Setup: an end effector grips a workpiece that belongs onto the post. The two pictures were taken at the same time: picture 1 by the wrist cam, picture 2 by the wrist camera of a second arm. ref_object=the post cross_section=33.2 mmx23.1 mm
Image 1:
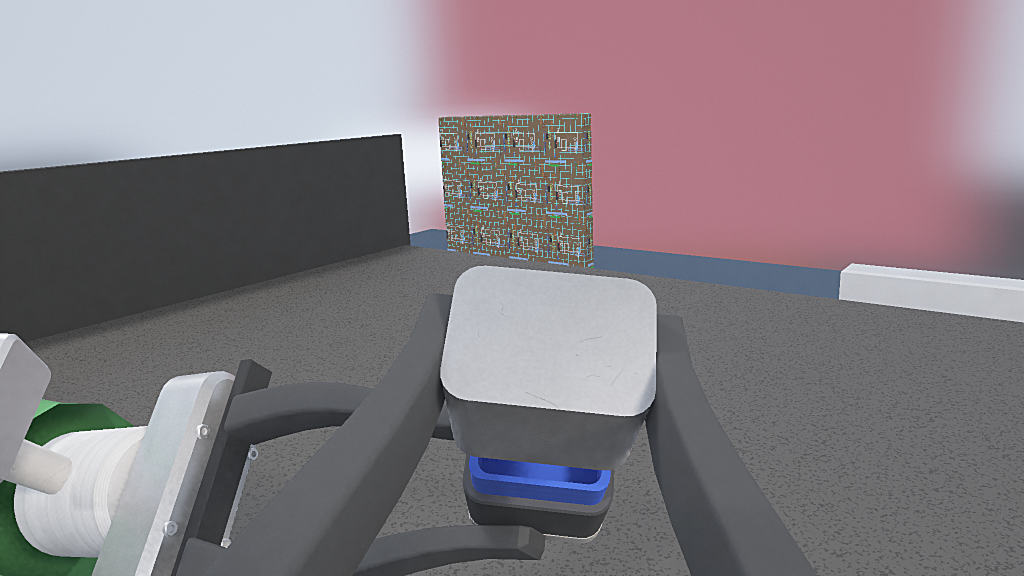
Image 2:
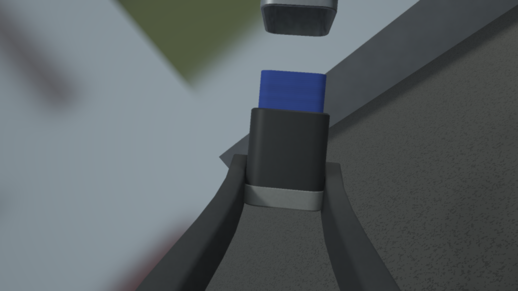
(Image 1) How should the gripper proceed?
It's lined up and straight, so guide it straight on.
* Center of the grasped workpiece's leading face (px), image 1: (544, 402)
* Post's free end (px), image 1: (542, 437)
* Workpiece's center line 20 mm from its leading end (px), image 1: (548, 364)
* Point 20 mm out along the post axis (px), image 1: (545, 406)
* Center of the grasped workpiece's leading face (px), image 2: (297, 22)
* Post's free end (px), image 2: (293, 78)
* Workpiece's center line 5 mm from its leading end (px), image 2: (298, 9)
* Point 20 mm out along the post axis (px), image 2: (297, 27)
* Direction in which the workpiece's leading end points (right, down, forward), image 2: [-0.08, 1.00, 0.03]
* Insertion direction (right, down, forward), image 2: [-0.08, 1.00, 0.03]
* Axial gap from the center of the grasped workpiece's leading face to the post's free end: 22 mm
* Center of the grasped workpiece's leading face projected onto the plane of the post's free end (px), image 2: (292, 78)
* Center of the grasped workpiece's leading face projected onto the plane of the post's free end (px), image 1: (541, 435)
